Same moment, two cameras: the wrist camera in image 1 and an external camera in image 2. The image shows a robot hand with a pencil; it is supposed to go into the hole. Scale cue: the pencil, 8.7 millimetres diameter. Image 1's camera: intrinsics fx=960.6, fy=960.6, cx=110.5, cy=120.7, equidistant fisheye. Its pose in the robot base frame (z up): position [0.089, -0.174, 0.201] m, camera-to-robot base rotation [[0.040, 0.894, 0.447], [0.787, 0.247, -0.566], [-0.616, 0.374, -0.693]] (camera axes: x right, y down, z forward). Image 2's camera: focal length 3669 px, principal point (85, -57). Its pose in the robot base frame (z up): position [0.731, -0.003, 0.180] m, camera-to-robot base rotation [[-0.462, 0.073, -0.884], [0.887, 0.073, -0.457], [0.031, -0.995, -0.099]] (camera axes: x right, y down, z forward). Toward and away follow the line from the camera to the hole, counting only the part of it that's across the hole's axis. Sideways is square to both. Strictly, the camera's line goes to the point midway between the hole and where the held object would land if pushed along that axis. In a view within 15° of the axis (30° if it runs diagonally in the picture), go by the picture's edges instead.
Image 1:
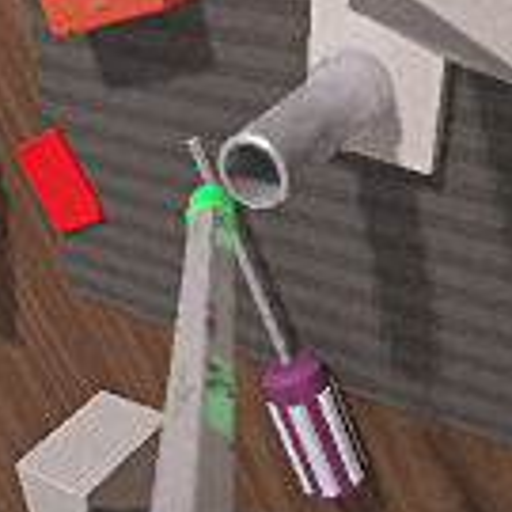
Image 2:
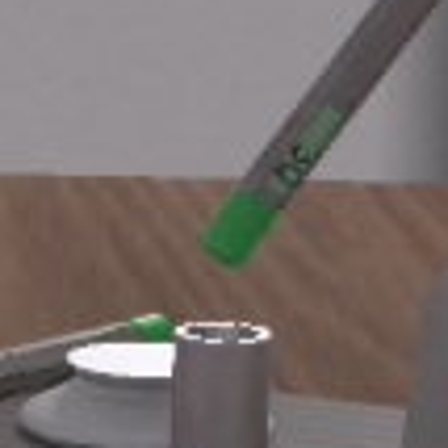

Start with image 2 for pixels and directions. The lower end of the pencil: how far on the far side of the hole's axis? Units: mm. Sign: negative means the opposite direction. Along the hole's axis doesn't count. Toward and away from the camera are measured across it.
-0.6
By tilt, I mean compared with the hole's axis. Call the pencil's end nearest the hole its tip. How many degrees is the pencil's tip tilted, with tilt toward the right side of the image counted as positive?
-35°
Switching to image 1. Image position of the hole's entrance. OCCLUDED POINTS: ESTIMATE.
(251, 173)
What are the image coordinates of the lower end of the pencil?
(211, 205)
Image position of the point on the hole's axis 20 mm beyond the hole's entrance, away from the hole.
(196, 218)
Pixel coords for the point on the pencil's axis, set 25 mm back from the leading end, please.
(209, 249)
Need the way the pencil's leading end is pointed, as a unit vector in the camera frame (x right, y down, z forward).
[0.12, -0.21, 0.97]
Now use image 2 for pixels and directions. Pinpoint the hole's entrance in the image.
(222, 332)
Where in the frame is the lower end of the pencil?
(216, 255)
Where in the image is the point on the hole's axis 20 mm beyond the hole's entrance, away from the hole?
(227, 213)
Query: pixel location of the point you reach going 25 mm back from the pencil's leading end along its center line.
(306, 135)
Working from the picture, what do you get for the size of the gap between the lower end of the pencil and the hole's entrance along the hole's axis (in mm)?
13.0 mm
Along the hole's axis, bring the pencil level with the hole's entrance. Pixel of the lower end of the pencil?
(213, 332)
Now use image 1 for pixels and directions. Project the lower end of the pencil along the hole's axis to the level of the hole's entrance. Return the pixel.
(246, 177)
